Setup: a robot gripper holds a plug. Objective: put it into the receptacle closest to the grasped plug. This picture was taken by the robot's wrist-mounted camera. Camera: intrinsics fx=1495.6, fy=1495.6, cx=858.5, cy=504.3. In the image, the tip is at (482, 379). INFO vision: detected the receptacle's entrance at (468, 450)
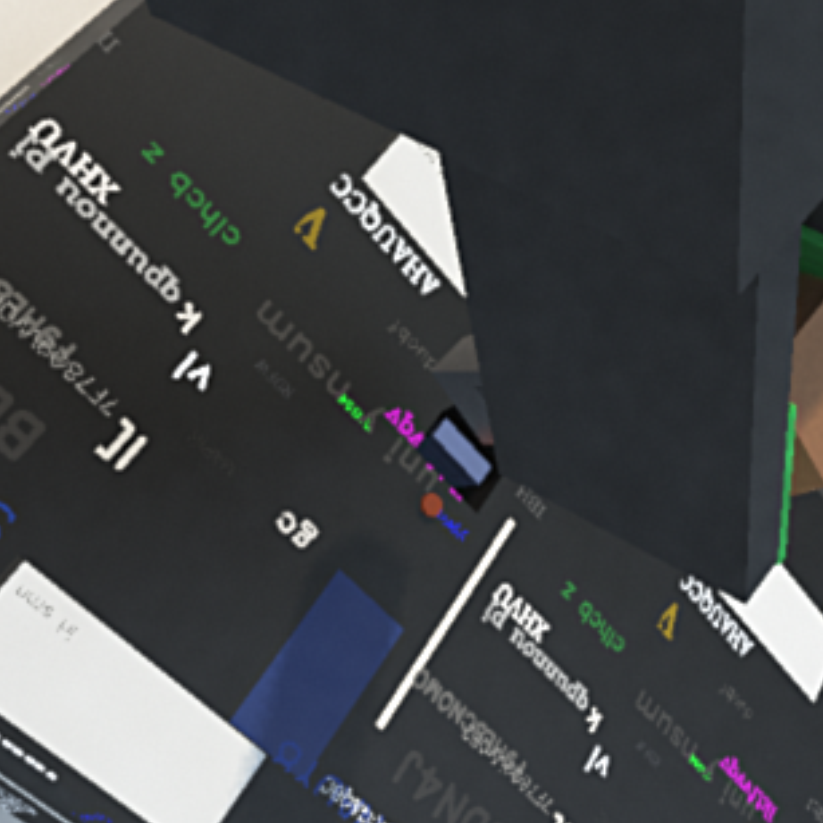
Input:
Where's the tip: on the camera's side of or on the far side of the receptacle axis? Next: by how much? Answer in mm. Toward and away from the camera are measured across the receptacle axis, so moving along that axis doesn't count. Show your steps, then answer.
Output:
Tip at (482, 379), receptacle at (468, 450)
Gap along the axis ≈ 8.4 mm
Pushed straight in, it lands at (420, 393)
Its miss has a component of 33.5 px towards the camera
Scale that way ≈ 9.0 px/mm
Offset = 33.5 / 9.0 = 3.7 mm
So: Camera's side, 3.7 mm
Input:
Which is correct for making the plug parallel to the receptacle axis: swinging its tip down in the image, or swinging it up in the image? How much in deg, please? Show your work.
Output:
Tip at (482, 379)
30 mm back along its center line: (738, 383)
If it were straight, that would be at (746, 321)
The difference has a component of 59.6 px down in the image
At about 13.8 px/mm, that's 59.6 / 13.8 = 4.3 mm
Its tail end leans asin(4.3 / 30) = 8° that way, so its tip points up in the image
So: Down, 8 degrees
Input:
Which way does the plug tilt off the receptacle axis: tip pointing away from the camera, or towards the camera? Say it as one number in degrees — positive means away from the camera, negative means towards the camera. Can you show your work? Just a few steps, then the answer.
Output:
If it were straight, the plug would be seen about 40° from end-on
It's seen about 37° from end-on
Its tail end leans 40 - 37 = 3° towards the camera, so its tip points away from the camera
So: 3
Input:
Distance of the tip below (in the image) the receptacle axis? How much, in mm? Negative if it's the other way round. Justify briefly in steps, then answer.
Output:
Tip at (482, 379), receptacle at (468, 450)
Gap along the axis ≈ 8.4 mm
Pushed straight in, it lands at (420, 393)
Its miss has a component of 65.0 px up in the image
Scale that way ≈ 11.21 px/mm
Offset = 65.0 / 11.21 = 5.8 mm
So: -5.8
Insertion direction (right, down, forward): [-0.80, 0.09, 0.60]
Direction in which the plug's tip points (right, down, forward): [-0.78, -0.06, 0.63]
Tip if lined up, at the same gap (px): (529, 439)
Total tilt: 9 degrees
